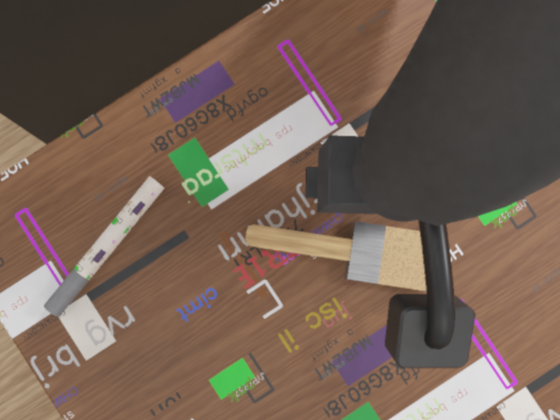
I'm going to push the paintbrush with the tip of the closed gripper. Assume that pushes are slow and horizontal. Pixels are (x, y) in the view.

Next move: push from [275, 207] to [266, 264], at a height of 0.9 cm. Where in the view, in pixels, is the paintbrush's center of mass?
[356, 251]

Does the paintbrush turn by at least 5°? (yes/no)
yes
